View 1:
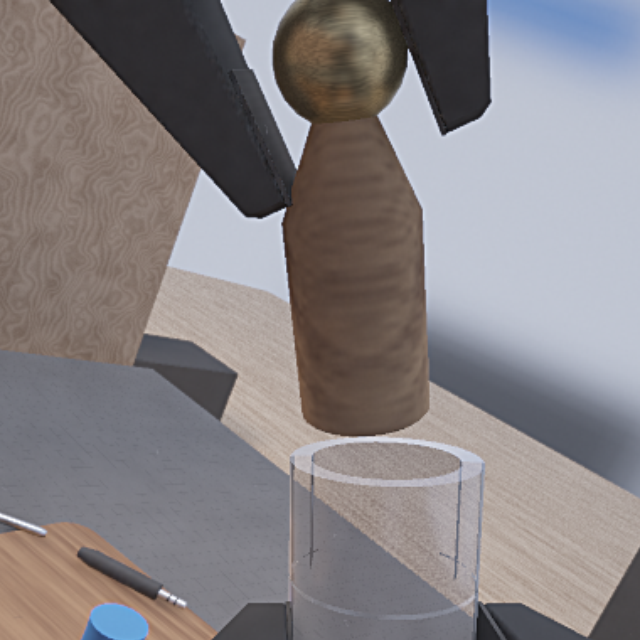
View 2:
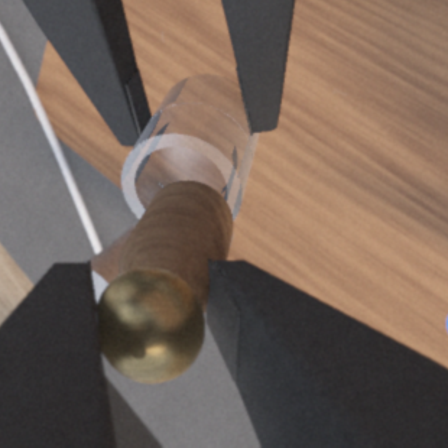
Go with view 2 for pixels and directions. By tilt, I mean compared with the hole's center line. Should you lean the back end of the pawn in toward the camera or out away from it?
away
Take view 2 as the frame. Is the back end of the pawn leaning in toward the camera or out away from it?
toward
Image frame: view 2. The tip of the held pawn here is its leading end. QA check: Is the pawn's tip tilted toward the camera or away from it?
The tip is tilted 14° away from the camera.
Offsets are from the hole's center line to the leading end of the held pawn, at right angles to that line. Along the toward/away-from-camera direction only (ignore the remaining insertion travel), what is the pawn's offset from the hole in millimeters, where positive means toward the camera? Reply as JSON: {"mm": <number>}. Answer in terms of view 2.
{"mm": -2.8}
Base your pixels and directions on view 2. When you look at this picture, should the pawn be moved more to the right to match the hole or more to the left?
left
